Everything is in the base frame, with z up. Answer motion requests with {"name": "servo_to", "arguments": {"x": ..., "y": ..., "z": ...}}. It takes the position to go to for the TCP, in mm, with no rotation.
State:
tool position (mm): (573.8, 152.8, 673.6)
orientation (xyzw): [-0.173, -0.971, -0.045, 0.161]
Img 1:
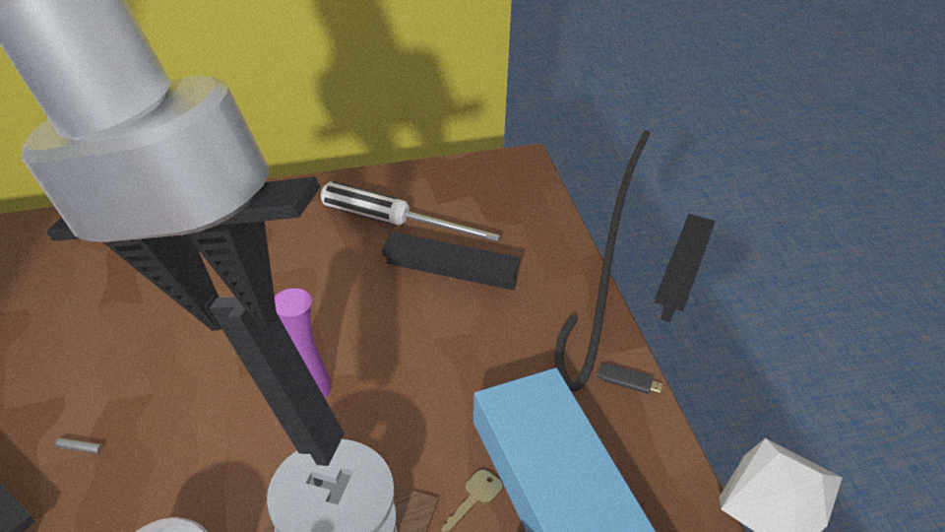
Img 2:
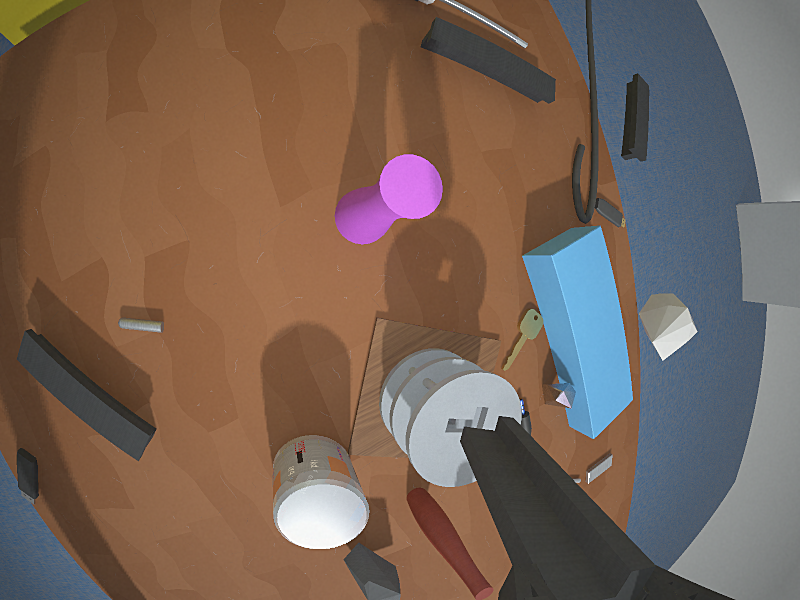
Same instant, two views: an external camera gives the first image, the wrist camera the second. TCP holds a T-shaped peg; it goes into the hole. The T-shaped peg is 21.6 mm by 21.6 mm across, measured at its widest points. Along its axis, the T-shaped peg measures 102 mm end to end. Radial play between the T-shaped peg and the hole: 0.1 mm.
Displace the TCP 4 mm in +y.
{"name": "servo_to", "arguments": {"x": 573.8, "y": 156.8, "z": 673.6}}
